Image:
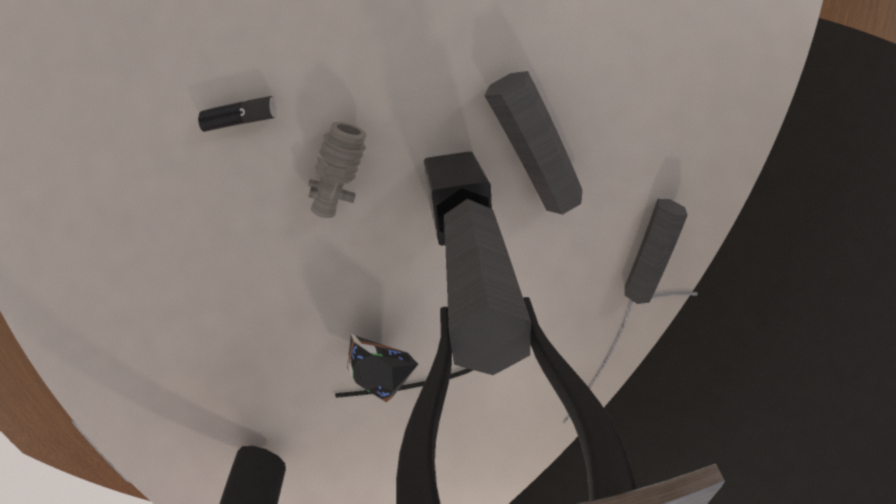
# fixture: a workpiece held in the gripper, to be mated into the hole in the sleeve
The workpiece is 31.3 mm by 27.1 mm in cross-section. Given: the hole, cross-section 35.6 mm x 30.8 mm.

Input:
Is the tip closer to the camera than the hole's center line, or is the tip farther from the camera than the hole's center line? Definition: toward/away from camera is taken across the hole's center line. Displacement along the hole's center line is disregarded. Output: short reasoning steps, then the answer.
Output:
Tip at (469, 225), hole at (463, 214)
Gap along the axis ≈ 14.1 mm
Pushed straight in, it lands at (465, 212)
Its miss has a component of 1.6 px closer to the camera
Scale that way ≈ 1.44 px/mm
Offset = 1.6 / 1.44 = 1.1 mm
Final answer: Closer

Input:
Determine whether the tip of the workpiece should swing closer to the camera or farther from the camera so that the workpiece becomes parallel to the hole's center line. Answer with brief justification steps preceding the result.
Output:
If it were straight, the workpiece would be seen about 34° from end-on
It's seen about 24° from end-on
Its rear end leans 34 - 24 = 10° closer to the camera, so its tip points farther from the camera
Final answer: Closer

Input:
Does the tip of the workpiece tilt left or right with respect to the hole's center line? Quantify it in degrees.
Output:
Right, 4 degrees
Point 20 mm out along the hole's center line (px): (470, 233)
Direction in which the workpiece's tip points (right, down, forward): [-0.03, -0.47, 0.88]
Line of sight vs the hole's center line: 32 degrees
